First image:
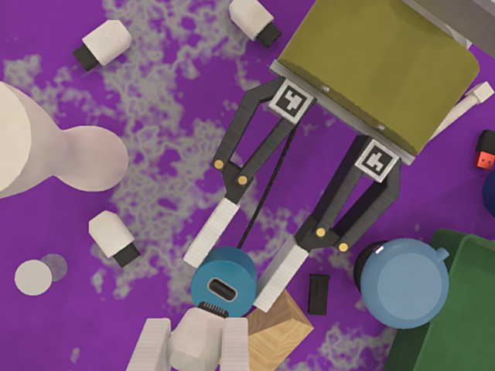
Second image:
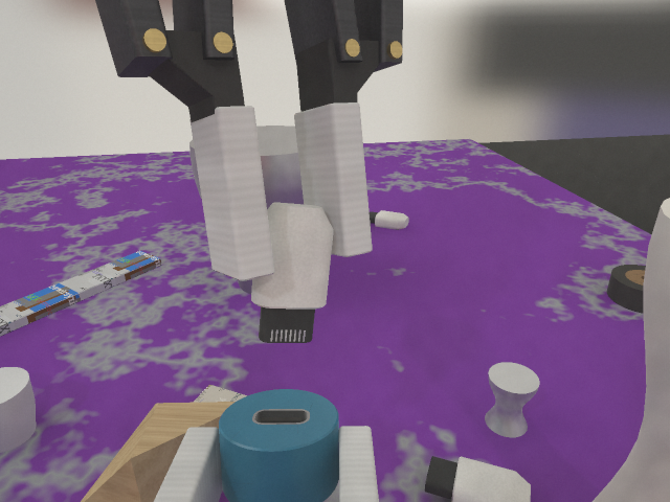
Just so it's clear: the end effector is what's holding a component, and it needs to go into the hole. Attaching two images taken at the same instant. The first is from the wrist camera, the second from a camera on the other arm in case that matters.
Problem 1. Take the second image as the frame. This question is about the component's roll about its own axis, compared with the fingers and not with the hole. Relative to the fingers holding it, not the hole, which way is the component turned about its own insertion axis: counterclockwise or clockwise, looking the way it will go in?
Clockwise

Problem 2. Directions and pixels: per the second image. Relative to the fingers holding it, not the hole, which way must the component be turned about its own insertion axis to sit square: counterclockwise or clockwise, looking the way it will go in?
Counterclockwise

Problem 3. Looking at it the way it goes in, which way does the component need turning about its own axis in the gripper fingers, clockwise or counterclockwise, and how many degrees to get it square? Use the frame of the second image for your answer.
18.5° counterclockwise

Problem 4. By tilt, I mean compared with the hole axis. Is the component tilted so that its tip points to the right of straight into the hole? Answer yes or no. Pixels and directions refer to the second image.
no

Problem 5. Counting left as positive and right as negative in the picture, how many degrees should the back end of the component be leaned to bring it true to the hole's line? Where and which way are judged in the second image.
6.5°

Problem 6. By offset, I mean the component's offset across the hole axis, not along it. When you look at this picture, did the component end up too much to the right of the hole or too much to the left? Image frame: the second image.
right

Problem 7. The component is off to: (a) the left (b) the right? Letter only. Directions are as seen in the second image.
b

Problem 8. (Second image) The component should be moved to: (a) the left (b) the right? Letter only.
a

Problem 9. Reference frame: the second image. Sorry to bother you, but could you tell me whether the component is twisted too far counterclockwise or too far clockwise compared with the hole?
Counterclockwise

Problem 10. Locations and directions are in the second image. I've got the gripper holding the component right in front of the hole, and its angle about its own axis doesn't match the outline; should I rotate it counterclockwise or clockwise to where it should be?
Rotate it 15.5° clockwise.

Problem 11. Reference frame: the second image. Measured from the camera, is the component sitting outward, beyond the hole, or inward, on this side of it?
Inward
